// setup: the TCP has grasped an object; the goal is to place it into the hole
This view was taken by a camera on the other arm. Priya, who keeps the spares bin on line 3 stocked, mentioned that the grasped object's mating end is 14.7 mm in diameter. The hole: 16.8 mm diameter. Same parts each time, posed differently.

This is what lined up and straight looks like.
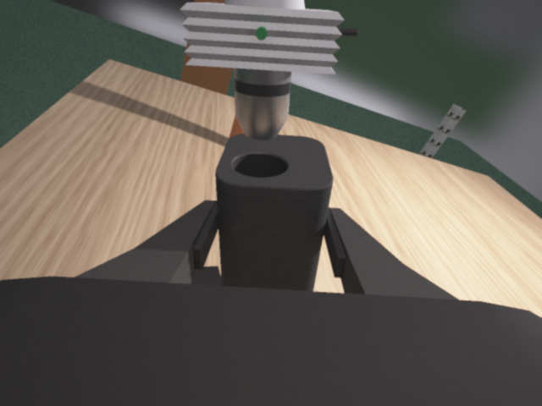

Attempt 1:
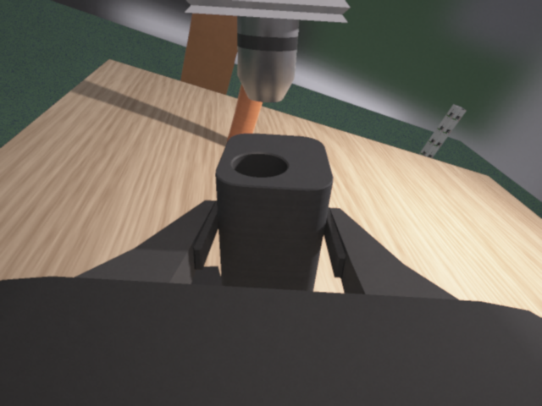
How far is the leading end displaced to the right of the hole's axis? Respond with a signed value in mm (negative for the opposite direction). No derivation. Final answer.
1
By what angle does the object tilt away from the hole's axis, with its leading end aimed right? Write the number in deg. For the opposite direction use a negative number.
0
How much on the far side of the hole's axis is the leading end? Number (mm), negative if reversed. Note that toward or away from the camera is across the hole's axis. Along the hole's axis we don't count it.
0
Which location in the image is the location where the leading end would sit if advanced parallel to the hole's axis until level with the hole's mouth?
(263, 163)
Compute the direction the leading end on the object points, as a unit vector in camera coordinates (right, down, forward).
[-0.05, 0.84, 0.55]
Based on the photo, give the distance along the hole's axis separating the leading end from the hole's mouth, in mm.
20 mm

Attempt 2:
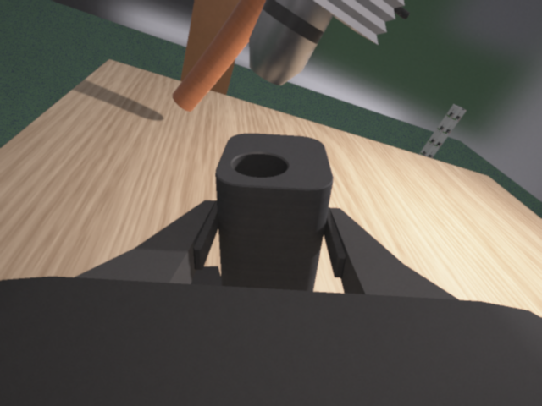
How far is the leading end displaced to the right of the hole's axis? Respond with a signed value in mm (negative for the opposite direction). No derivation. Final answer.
1
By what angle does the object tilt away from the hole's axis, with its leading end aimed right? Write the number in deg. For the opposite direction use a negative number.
-26
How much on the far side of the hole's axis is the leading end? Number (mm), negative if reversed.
-2
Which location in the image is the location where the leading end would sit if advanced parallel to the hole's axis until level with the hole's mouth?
(262, 167)
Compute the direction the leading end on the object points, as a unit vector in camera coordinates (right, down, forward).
[-0.48, 0.71, 0.51]
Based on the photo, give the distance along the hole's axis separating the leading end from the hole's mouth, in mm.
26 mm

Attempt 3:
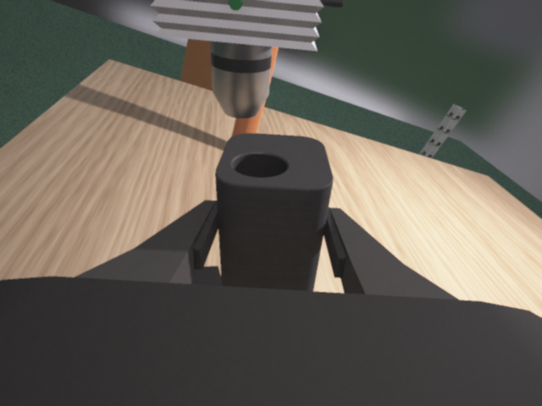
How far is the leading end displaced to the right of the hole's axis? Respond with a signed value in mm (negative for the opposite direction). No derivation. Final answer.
-6
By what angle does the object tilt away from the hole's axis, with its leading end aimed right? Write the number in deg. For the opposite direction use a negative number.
-1
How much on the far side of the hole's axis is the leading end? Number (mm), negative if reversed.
0
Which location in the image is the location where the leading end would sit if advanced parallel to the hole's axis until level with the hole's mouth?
(241, 163)
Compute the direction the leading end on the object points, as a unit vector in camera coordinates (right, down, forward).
[-0.08, 0.77, 0.63]
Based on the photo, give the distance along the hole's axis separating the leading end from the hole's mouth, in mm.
16 mm

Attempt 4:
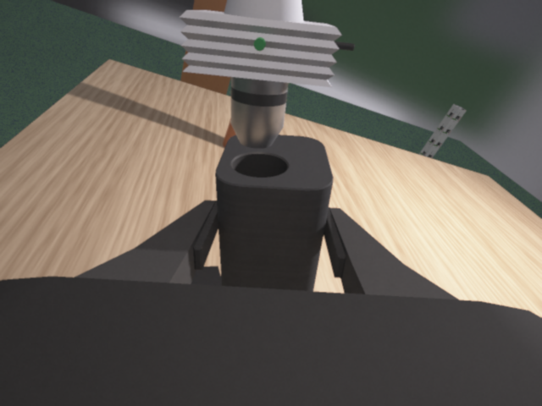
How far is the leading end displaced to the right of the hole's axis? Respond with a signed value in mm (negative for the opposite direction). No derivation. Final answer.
-1
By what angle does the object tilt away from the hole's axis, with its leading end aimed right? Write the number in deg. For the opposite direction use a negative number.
-2
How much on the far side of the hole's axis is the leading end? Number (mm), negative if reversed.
-1
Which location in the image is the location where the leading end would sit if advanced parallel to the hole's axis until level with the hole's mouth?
(255, 165)
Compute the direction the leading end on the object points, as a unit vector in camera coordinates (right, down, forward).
[-0.09, 0.84, 0.53]
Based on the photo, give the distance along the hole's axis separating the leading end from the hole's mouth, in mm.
7 mm

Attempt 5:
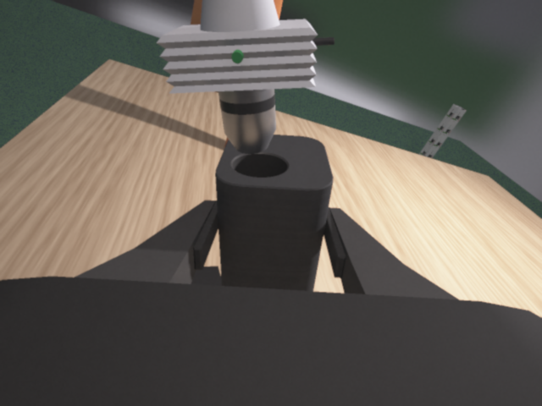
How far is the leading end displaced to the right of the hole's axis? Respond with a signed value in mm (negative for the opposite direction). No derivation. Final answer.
-3
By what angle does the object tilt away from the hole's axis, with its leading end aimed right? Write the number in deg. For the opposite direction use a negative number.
6
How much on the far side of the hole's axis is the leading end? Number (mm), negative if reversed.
0
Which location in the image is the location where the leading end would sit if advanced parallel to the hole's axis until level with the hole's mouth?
(251, 163)
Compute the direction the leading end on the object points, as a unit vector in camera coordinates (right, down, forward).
[0.05, 0.81, 0.59]
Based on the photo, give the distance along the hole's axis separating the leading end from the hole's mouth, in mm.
5 mm
